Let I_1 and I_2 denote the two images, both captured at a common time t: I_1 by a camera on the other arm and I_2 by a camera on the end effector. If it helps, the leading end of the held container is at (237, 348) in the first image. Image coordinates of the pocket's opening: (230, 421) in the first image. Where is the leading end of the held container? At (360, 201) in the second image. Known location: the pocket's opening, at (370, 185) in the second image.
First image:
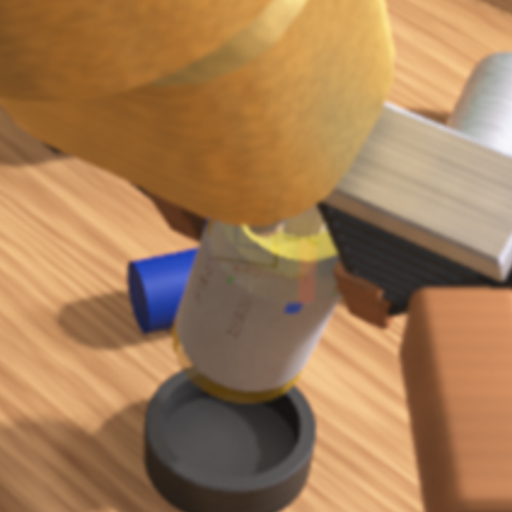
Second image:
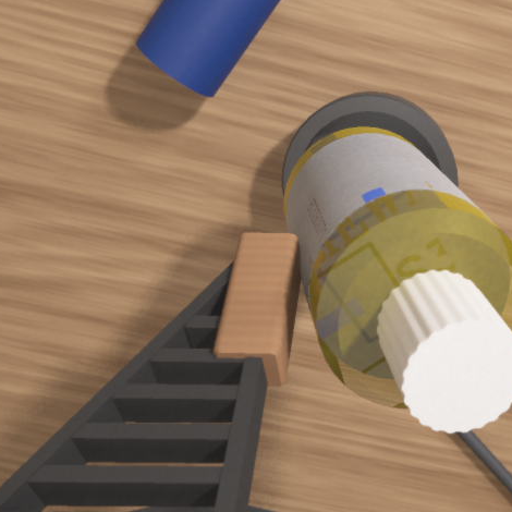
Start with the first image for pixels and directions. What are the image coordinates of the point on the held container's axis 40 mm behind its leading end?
(291, 220)
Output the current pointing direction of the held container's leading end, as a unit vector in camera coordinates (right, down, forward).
[-0.17, 0.46, 0.87]
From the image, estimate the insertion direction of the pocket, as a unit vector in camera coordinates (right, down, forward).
[-0.04, 0.66, 0.75]
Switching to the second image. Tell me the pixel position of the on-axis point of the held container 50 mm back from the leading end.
(446, 346)
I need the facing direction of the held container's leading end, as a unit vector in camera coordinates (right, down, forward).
[-0.26, -0.41, 0.87]
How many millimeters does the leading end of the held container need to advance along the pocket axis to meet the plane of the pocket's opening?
20 mm
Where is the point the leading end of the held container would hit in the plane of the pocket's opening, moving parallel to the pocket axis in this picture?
(367, 181)
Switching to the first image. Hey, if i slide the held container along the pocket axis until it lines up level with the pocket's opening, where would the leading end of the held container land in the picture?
(230, 418)
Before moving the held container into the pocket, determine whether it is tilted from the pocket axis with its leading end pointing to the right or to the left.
left
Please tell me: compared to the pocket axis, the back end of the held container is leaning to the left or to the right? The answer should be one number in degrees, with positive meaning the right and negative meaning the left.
9.0
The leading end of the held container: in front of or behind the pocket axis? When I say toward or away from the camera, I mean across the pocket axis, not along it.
behind
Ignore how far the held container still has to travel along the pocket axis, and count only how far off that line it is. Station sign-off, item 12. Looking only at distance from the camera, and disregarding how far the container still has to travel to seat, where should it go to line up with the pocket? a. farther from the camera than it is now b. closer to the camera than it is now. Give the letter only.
b
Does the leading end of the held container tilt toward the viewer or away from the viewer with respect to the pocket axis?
away
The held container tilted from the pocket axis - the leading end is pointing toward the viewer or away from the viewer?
away
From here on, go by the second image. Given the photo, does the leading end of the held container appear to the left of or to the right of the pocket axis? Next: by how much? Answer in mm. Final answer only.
left, 1 mm
